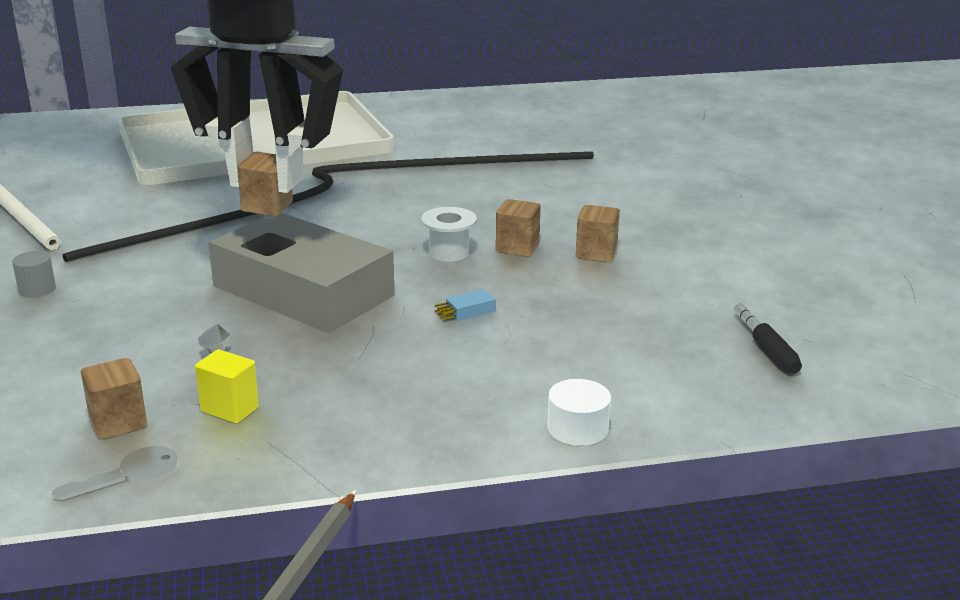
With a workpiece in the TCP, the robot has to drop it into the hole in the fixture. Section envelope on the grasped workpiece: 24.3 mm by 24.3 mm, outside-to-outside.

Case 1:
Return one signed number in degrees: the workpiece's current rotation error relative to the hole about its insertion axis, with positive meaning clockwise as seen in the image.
-21
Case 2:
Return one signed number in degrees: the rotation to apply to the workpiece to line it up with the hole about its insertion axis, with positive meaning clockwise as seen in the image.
21
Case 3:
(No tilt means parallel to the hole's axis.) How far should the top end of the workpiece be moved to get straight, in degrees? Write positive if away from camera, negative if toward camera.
+3°
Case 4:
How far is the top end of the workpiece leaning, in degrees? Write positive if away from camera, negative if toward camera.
-3°
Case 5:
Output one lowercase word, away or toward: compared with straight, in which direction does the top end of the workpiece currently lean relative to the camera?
toward
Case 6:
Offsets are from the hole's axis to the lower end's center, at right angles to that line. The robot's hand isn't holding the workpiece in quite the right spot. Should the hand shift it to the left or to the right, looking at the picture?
It should shift it to the left.
